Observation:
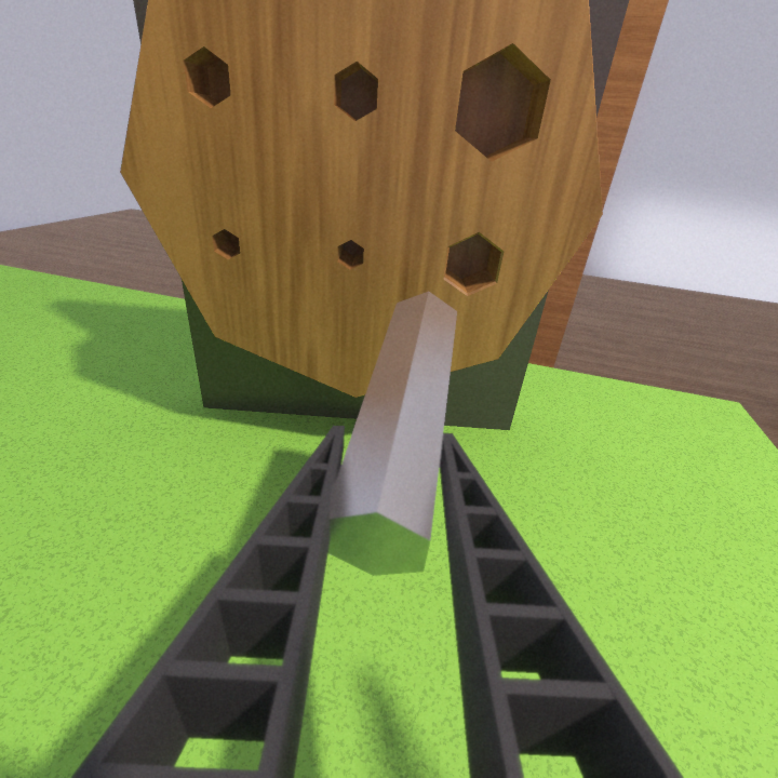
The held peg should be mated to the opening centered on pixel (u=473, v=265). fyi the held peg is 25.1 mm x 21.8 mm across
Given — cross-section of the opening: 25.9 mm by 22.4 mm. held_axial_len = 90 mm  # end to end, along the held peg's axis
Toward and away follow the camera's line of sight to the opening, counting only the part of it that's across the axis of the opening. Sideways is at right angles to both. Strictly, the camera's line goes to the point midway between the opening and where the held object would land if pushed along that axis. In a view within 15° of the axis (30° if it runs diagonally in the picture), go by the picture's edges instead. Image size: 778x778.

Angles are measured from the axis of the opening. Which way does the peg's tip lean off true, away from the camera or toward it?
Toward
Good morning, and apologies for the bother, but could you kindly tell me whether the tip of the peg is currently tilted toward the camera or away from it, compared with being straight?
Toward
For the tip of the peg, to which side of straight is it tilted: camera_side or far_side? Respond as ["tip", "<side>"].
["tip", "camera_side"]
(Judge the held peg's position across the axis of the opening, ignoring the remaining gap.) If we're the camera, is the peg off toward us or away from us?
away from us
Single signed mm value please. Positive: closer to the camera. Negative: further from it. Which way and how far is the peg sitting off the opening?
-0.8
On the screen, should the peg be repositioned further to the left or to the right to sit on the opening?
It should be repositioned further to the right.
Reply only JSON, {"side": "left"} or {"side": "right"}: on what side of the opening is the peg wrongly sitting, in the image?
{"side": "left"}
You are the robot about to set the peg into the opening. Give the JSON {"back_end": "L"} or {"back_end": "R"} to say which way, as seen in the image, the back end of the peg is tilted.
{"back_end": "L"}
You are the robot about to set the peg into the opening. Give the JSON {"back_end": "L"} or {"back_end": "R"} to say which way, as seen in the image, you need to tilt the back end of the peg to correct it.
{"back_end": "R"}
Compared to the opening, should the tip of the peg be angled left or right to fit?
Left.
